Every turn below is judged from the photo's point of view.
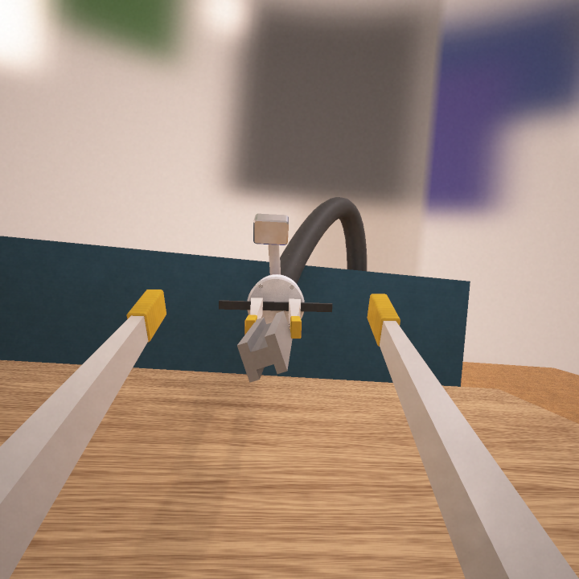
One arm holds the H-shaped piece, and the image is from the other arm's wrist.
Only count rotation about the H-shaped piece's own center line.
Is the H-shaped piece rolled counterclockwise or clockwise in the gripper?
counterclockwise
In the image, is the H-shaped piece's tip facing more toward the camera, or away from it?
toward
